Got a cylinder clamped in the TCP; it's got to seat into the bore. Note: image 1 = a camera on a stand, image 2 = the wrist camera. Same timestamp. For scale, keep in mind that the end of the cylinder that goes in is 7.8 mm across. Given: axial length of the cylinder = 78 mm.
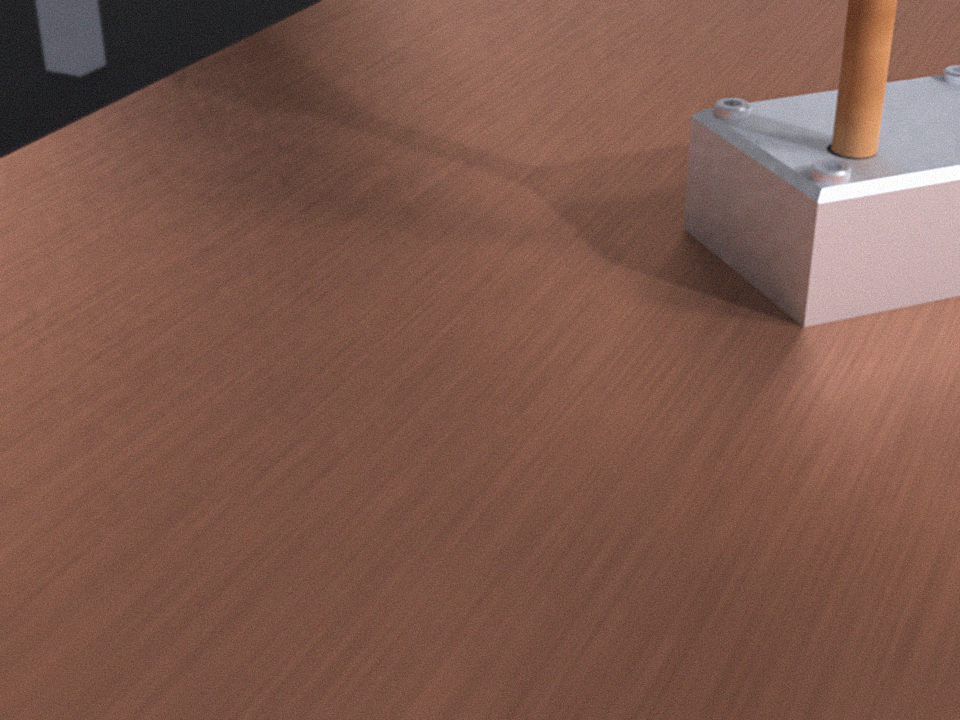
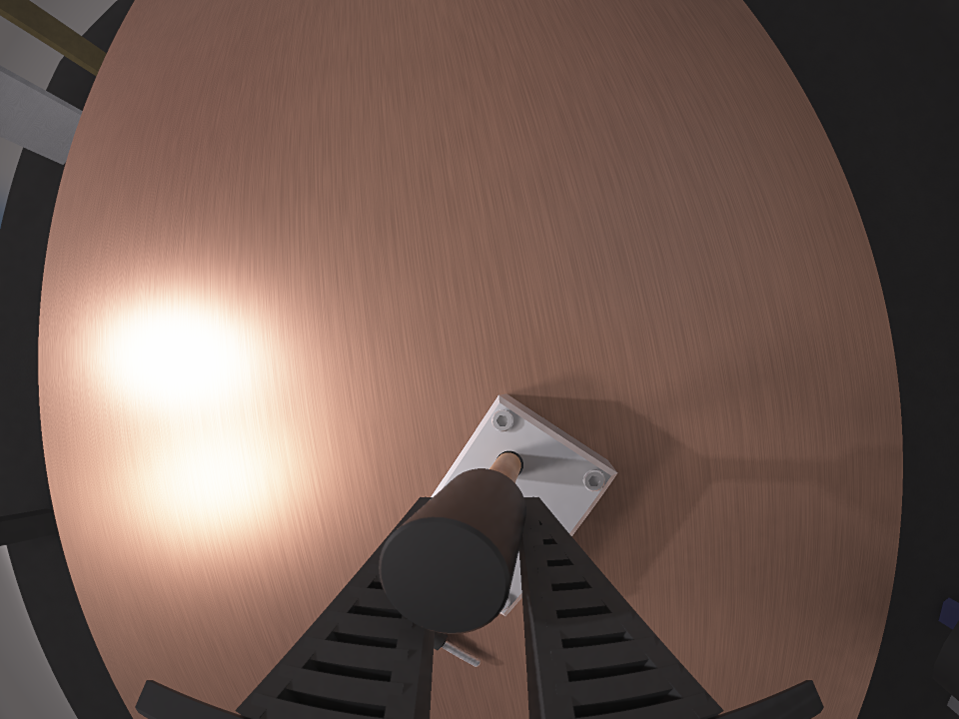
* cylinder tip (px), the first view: (854, 149)
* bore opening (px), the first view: (851, 150)
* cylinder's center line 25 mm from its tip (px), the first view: (871, 8)
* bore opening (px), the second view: (509, 464)
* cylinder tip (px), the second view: (508, 465)
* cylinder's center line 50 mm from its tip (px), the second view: (480, 514)
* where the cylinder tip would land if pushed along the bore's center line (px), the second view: (508, 465)
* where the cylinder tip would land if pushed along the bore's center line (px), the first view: (853, 150)
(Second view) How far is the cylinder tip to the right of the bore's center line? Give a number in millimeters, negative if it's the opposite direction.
-0.3
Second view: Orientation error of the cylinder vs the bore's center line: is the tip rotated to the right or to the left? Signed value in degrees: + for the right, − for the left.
0
